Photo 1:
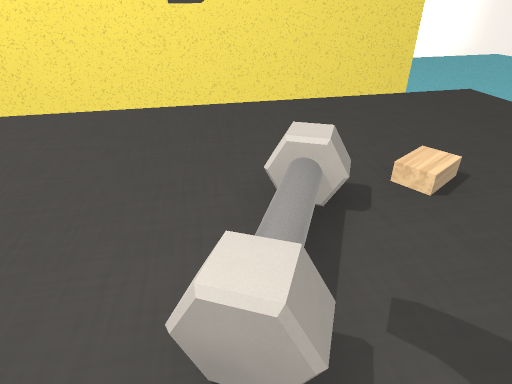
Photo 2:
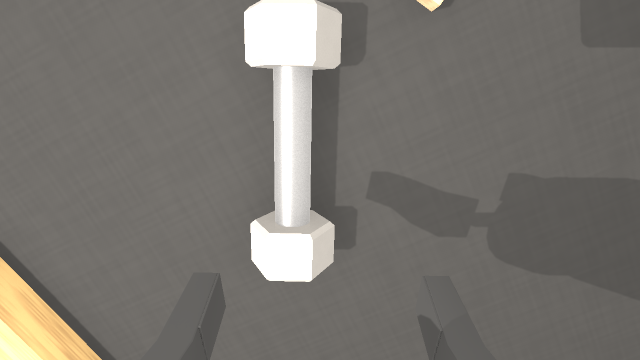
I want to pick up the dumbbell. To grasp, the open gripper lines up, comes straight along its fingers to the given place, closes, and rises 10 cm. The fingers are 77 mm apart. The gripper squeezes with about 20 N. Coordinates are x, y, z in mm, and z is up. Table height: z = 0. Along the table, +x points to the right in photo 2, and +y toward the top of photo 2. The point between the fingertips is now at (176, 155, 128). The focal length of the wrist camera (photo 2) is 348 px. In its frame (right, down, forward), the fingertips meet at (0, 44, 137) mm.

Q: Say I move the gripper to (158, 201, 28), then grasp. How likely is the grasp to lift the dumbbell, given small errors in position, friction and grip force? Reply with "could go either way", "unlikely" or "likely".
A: could go either way

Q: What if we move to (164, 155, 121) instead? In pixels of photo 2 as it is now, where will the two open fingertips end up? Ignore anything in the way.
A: (196, 281) and (382, 283)

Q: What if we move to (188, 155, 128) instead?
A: (251, 290) and (446, 293)
